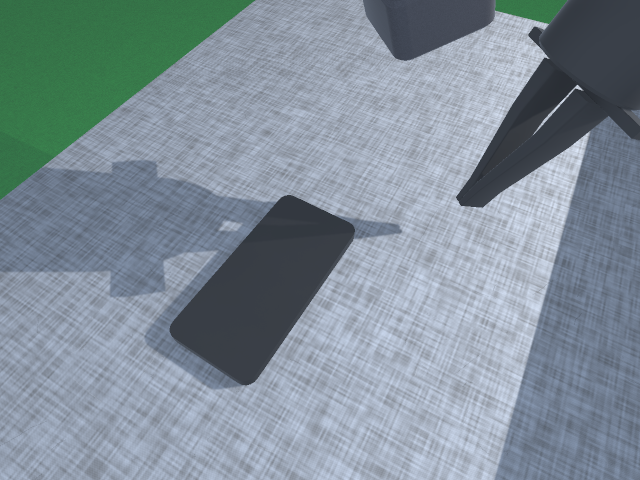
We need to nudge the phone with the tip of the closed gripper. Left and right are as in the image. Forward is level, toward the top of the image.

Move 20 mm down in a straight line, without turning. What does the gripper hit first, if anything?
Nothing
